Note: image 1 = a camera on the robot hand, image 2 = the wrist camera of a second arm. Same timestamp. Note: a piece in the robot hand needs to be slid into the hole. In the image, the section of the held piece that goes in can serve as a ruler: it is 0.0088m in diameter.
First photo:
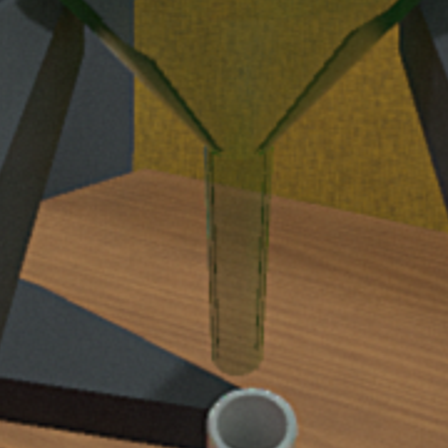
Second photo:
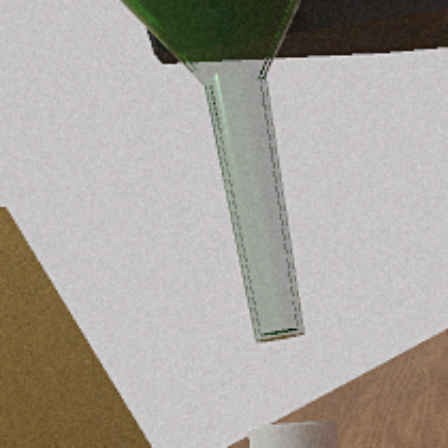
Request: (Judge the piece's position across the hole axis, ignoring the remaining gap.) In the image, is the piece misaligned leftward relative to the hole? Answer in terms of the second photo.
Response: Yes
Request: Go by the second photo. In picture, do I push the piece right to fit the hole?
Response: Yes
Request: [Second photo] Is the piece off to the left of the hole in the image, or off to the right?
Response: It's off to the left.
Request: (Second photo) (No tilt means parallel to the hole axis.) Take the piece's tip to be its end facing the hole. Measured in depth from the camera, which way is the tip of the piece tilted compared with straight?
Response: Away from the camera
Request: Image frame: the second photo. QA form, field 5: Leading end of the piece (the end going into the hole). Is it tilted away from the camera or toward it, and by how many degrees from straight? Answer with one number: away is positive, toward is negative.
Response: 2.0°
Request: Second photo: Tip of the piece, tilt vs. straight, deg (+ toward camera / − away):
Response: -2.0°
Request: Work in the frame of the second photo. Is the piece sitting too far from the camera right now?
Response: No
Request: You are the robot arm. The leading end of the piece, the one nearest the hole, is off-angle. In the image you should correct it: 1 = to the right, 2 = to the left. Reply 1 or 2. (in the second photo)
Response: 2
